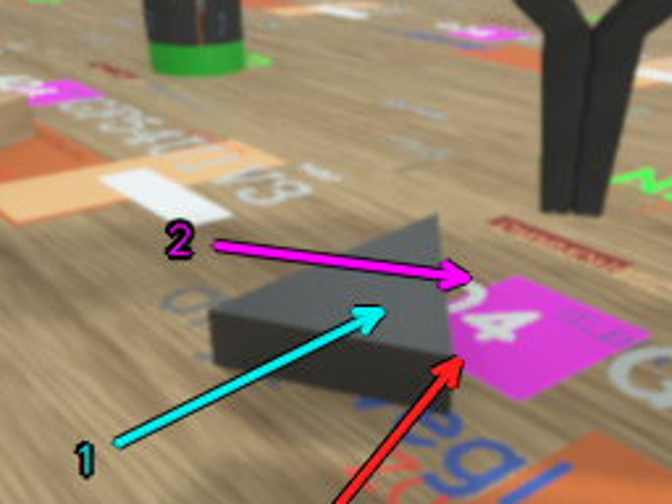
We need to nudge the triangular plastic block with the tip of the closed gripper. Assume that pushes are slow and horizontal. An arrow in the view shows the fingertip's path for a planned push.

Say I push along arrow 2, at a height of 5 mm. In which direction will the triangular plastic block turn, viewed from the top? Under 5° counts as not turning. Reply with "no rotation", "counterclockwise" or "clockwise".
clockwise
